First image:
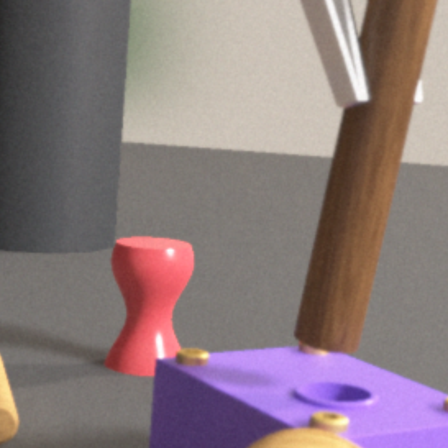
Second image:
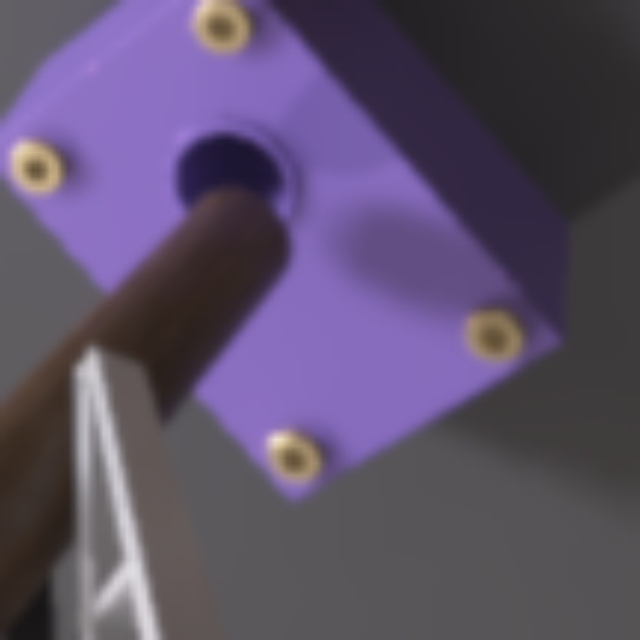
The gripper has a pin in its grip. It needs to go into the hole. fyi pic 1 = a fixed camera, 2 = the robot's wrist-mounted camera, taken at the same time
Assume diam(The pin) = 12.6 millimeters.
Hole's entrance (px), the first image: [335, 392]
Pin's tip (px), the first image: [325, 340]
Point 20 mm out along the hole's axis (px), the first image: [343, 286]
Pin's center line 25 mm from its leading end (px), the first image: [354, 215]
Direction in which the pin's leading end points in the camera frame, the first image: [-0.21, 0.97, 0.13]
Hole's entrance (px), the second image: [230, 185]
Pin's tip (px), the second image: [239, 241]
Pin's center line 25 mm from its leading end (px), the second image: [156, 335]
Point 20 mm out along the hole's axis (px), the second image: [194, 270]
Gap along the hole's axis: 9.0 mm
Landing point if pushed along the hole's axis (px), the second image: [253, 204]
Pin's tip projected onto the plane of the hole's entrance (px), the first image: [322, 387]
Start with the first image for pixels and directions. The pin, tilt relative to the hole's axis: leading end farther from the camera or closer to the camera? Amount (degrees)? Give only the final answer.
6.3° farther
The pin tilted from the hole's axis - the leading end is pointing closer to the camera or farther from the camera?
Farther
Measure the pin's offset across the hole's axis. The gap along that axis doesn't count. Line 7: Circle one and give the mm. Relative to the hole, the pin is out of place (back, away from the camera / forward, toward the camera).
Back, away from the camera, 2.4 mm
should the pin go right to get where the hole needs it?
yes
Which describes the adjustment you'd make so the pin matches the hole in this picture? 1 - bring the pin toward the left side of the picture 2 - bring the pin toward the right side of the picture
2
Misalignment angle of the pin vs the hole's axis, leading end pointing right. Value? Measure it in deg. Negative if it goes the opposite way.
-8.2
